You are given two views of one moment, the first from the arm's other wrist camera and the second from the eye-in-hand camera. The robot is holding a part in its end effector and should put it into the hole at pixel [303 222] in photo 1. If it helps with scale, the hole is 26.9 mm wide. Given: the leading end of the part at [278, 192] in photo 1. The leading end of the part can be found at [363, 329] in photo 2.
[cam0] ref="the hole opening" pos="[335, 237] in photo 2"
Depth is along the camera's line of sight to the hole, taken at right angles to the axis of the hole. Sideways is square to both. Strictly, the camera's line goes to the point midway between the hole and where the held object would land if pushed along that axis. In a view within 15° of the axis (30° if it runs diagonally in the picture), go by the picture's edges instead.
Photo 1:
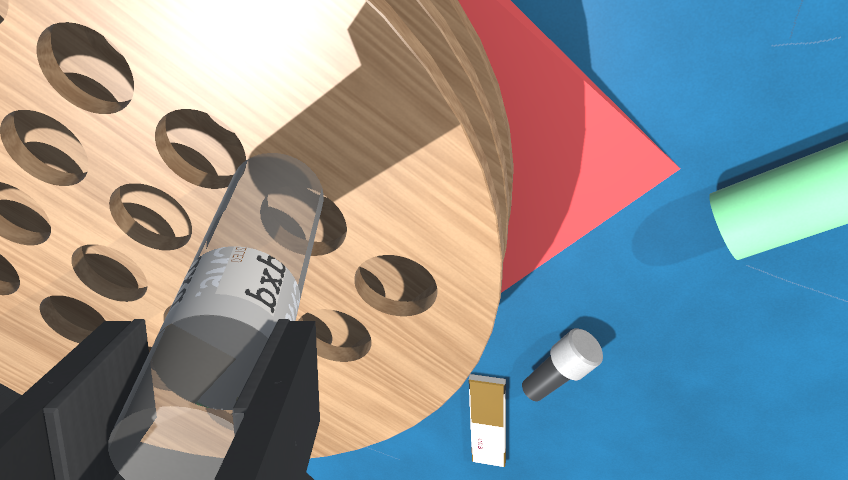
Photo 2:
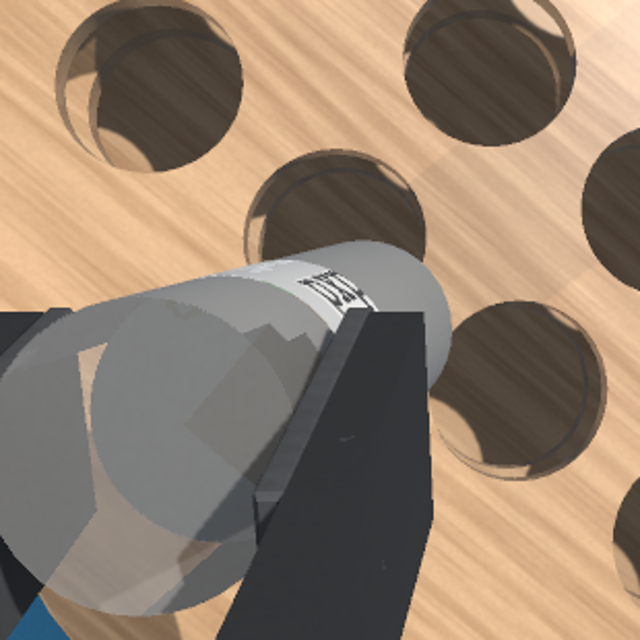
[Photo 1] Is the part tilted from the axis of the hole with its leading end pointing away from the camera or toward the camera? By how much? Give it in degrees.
Away, 11 deg
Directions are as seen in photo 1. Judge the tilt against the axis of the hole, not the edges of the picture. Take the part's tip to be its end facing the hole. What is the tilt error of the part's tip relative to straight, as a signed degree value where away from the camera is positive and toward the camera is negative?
+11°
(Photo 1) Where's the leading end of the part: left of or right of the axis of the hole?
Left
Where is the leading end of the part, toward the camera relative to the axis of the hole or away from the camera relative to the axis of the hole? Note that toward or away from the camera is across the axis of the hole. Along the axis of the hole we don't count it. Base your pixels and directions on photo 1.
Toward
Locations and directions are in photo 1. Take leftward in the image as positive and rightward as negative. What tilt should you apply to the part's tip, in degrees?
-5°
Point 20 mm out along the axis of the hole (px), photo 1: [282, 266]
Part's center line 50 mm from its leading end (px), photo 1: [239, 302]
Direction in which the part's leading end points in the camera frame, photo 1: [0.00, -0.55, 0.83]
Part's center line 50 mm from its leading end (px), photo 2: [275, 379]
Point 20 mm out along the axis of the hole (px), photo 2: [329, 226]
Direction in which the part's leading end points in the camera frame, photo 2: [0.00, 0.02, 1.00]
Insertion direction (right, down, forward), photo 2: [-0.17, 0.14, 0.98]
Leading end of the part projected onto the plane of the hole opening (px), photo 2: [364, 329]
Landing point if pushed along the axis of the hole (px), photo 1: [282, 184]
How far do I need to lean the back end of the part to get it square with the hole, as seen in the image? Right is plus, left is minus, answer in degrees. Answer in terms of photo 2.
9°
